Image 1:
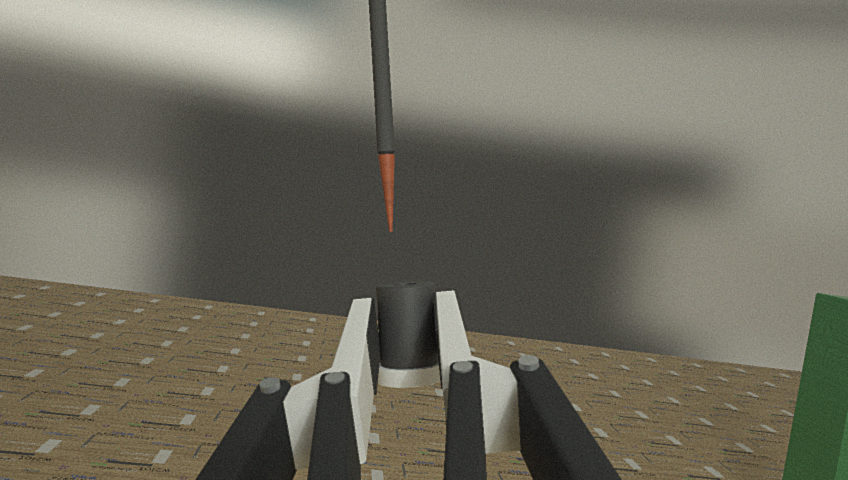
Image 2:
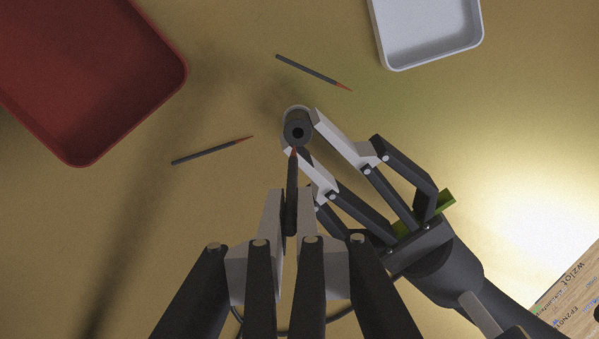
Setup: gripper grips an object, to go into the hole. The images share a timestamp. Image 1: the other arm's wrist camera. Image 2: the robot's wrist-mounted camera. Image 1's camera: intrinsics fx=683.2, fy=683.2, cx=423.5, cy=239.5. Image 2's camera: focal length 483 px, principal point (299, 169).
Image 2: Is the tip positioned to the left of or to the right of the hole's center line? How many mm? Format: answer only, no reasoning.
Left, 2.1 mm

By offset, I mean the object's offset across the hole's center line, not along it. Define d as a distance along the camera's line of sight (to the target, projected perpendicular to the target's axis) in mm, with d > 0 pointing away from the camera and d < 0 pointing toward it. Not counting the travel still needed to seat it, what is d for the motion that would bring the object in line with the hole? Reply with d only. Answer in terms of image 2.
-2.6
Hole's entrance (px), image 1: (404, 284)
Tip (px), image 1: (390, 231)
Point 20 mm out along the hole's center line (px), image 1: (401, 218)
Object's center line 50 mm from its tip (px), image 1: (381, 66)
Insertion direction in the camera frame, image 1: [0.06, 1.00, 0.02]
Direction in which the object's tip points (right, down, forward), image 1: [0.06, 1.00, 0.02]
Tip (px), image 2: (294, 145)
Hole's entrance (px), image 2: (297, 133)
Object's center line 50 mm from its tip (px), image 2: (292, 179)
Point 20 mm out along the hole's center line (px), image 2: (297, 143)
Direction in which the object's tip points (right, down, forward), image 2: [0.01, -0.37, 0.93]
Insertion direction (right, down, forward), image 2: [0.01, -0.37, 0.93]
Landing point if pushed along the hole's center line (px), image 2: (294, 137)
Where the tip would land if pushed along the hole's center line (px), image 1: (393, 284)
